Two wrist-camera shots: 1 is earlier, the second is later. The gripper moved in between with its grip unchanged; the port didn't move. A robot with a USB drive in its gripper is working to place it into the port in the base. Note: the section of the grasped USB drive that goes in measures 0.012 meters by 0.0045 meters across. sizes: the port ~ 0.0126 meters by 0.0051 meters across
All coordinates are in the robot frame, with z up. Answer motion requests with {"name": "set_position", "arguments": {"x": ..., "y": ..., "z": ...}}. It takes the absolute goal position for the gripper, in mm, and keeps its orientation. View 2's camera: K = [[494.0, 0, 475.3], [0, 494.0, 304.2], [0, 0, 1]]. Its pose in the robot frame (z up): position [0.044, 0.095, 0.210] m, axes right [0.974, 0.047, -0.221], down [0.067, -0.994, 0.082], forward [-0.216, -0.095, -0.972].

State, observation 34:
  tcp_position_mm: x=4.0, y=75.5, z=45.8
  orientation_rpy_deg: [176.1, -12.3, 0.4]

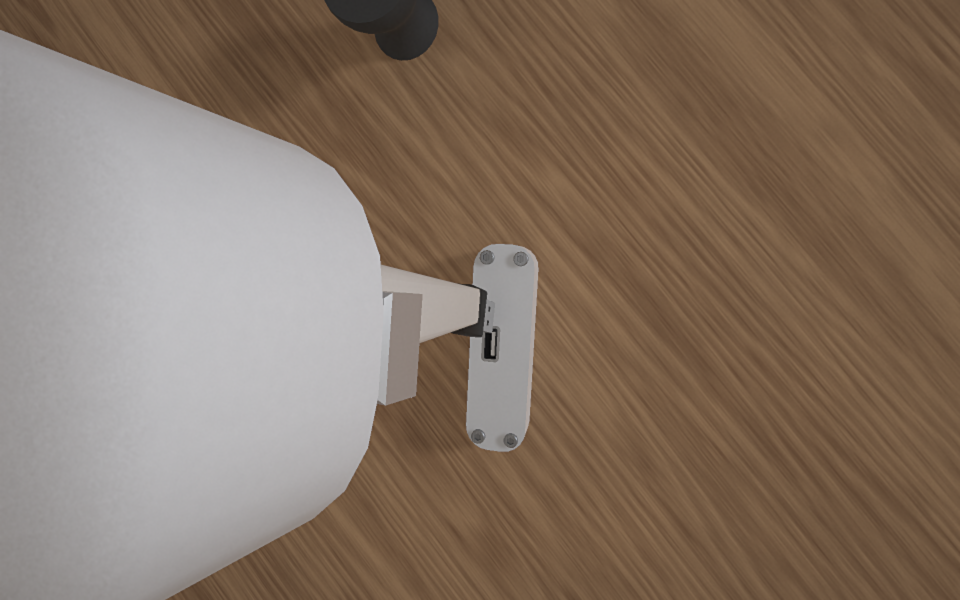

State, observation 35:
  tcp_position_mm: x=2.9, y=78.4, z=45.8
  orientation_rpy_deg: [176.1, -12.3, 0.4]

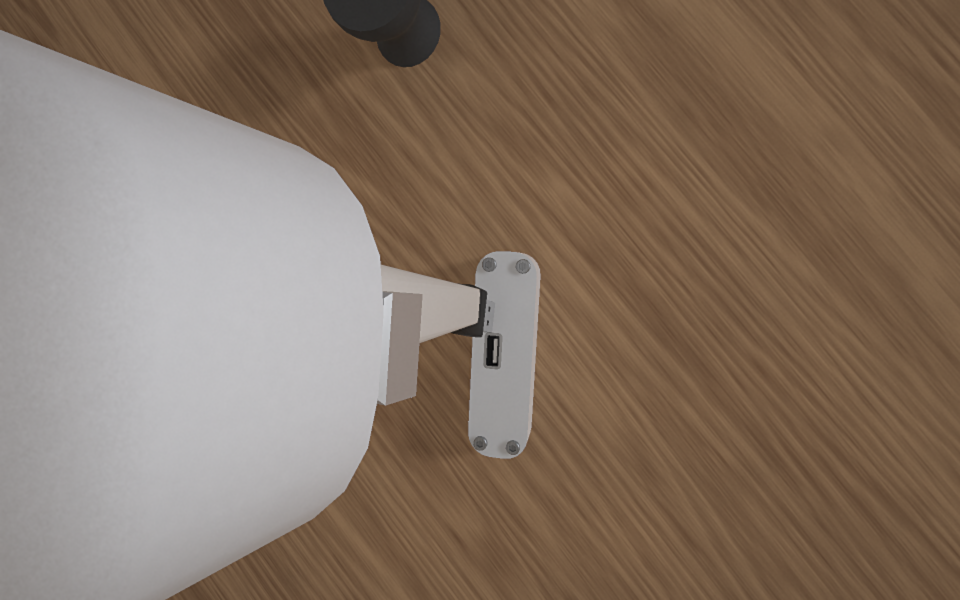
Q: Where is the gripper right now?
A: x=2.9, y=78.4, z=45.8
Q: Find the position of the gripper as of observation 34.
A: x=4.0, y=75.5, z=45.8
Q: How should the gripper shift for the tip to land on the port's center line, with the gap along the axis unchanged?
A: {"name": "set_position", "arguments": {"x": 4.2, "y": 64.2, "z": 45.8}}
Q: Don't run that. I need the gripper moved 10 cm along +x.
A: {"name": "set_position", "arguments": {"x": 102.9, "y": 78.4, "z": 45.8}}
